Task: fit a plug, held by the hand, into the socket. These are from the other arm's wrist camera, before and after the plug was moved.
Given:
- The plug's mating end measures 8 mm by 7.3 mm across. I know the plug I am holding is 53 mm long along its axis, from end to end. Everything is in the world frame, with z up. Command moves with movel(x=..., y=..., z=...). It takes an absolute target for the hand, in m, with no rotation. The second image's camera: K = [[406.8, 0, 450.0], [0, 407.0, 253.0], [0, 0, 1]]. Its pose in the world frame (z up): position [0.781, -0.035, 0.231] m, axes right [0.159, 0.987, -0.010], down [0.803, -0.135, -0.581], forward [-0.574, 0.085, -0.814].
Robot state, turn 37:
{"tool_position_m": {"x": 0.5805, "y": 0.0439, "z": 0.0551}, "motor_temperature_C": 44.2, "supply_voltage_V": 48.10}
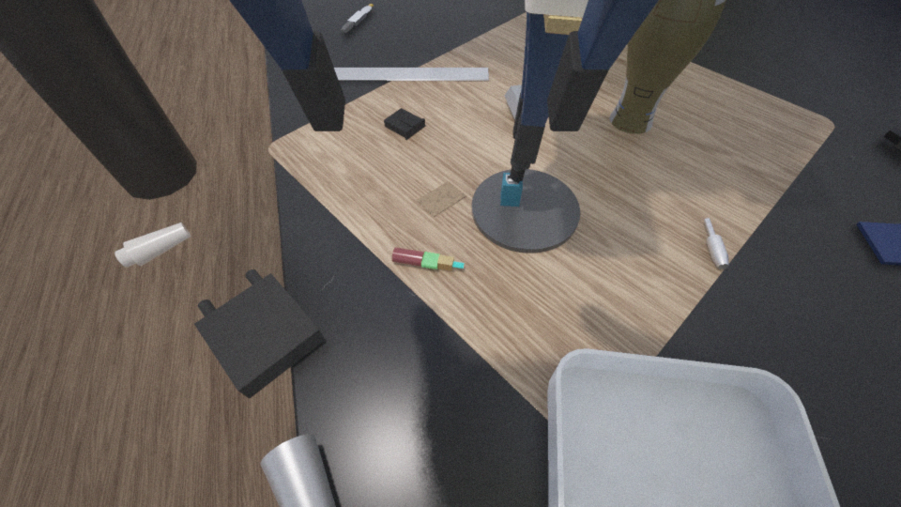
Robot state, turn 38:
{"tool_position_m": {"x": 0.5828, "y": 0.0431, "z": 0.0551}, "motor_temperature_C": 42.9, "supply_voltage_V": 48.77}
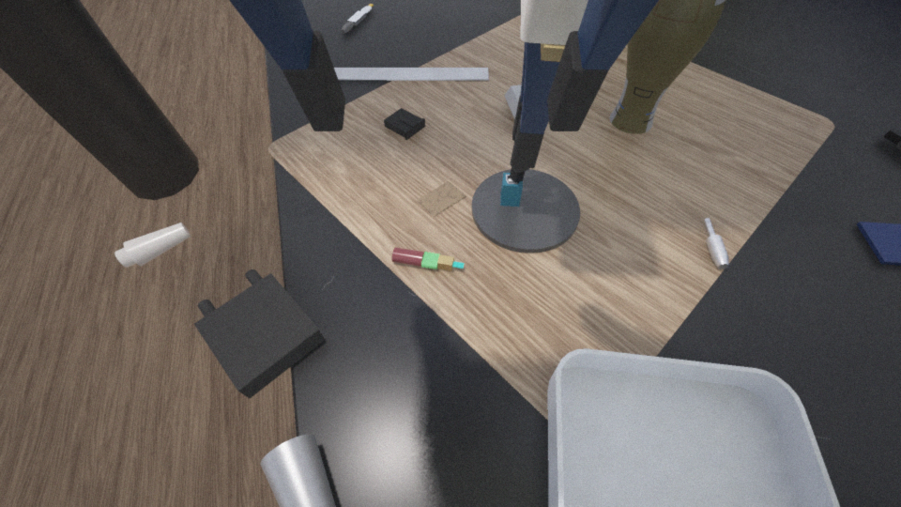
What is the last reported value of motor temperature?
42.9 C
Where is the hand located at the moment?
{"x": 0.5828, "y": 0.0431, "z": 0.0551}
